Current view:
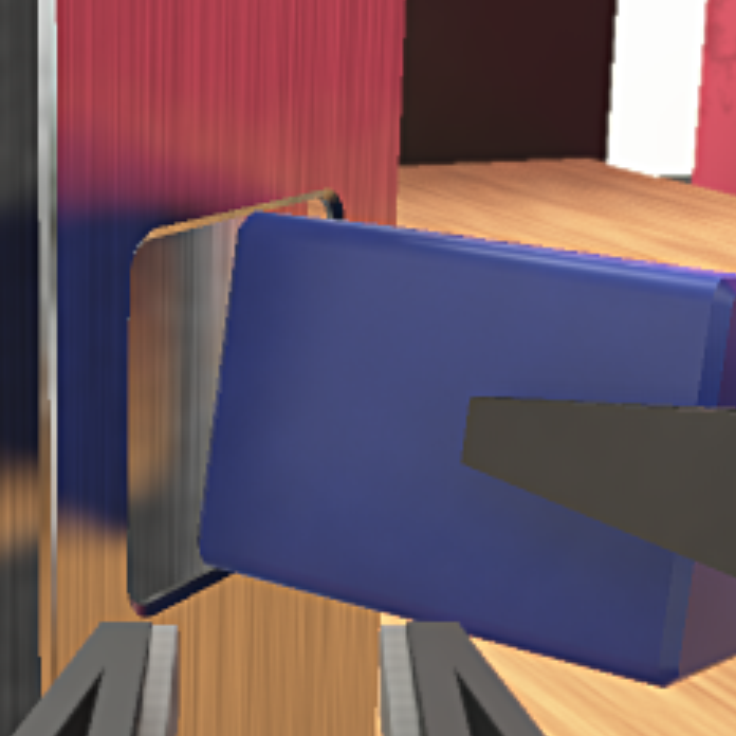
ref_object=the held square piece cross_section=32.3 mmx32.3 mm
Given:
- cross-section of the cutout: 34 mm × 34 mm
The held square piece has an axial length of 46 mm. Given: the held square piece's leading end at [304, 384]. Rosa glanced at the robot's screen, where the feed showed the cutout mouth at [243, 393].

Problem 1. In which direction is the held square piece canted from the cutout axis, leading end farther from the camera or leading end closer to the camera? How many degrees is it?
1 degree farther
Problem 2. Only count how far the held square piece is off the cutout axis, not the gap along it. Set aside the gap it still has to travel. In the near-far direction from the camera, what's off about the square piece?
It's too far from the camera.
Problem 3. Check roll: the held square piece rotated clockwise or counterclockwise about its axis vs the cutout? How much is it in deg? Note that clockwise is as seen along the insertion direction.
11 degrees clockwise
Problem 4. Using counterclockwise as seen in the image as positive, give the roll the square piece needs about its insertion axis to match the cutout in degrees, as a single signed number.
11
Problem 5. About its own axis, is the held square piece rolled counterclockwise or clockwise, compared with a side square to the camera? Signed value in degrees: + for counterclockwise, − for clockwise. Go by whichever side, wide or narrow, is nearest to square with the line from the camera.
7
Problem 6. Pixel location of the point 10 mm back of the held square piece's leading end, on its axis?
[394, 402]
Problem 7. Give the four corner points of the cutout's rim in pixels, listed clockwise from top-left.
[136, 244], [340, 195], [330, 514], [133, 616]
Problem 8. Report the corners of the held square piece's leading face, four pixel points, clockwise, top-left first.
[238, 222], [400, 238], [361, 524], [195, 551]
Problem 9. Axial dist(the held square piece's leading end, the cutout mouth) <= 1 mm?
No
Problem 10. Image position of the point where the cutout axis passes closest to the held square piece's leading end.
[277, 400]
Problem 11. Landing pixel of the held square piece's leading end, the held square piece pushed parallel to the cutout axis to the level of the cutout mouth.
[271, 378]
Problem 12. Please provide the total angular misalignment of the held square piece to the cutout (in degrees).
1
